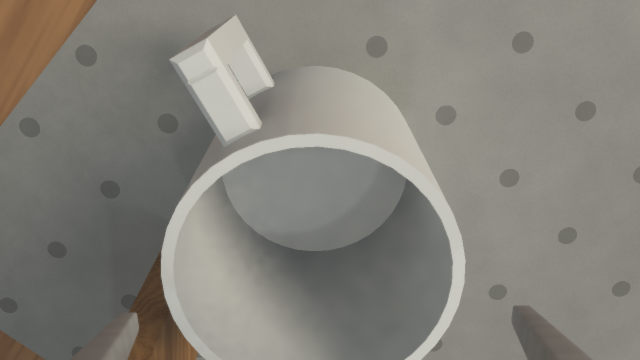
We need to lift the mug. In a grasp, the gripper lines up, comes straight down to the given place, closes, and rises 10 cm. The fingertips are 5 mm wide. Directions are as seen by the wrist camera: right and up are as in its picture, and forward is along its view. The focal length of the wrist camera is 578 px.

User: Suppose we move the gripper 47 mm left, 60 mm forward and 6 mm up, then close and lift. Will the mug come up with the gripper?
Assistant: Yes

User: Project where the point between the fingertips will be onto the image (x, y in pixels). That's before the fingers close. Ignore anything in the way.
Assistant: (178, 255)

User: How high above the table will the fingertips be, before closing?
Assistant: 69 mm

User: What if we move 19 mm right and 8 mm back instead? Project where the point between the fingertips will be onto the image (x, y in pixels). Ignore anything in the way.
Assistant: (417, 326)

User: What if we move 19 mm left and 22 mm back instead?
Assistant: (219, 345)

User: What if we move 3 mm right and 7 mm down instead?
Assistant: (339, 347)

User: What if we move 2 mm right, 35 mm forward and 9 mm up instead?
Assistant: (329, 253)

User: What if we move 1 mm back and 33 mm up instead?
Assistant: (324, 165)
